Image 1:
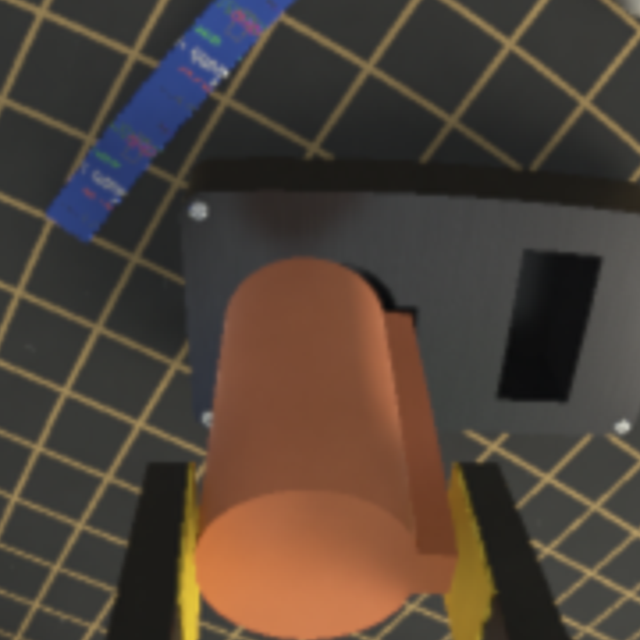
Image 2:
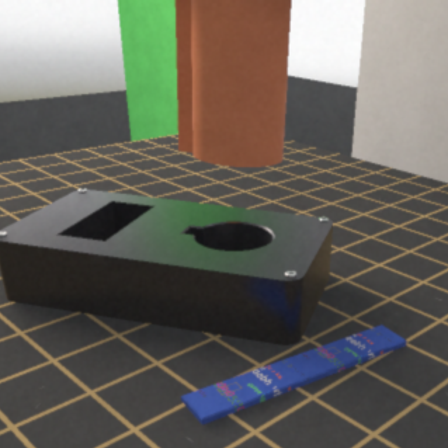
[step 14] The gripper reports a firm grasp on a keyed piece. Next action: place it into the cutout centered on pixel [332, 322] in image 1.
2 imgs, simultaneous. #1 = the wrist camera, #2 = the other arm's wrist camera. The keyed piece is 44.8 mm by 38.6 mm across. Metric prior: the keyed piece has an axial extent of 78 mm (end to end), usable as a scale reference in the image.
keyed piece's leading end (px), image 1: (304, 328)
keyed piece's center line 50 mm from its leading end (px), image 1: (305, 463)
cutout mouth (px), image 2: (234, 235)
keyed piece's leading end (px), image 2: (238, 156)
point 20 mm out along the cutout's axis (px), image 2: (233, 197)
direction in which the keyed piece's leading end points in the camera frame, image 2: [-0.08, 0.87, 0.49]
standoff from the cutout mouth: 4.69 cm
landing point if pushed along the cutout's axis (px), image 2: (239, 256)
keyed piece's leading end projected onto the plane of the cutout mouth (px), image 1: (298, 251)
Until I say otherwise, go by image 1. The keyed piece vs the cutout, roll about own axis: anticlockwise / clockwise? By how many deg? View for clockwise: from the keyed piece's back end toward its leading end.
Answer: 0.0 degrees
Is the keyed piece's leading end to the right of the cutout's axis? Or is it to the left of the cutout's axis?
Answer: left
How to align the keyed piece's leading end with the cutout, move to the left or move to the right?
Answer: right
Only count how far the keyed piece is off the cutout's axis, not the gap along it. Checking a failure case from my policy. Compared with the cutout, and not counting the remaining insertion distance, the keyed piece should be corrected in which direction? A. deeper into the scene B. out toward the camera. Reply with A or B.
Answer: A
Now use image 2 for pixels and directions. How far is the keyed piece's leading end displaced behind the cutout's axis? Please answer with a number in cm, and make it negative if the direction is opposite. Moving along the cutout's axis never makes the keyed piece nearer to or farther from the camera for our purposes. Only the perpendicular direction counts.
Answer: -2.66
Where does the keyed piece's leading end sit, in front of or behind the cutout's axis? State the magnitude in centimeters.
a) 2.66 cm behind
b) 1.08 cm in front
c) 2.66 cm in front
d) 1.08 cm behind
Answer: c
